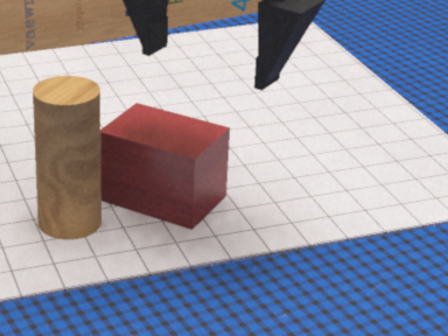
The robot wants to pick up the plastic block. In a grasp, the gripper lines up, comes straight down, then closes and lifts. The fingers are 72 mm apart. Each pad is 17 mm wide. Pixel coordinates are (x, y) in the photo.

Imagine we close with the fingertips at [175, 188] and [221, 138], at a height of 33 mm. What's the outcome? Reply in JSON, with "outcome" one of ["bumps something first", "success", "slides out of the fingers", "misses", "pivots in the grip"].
{"outcome": "success"}
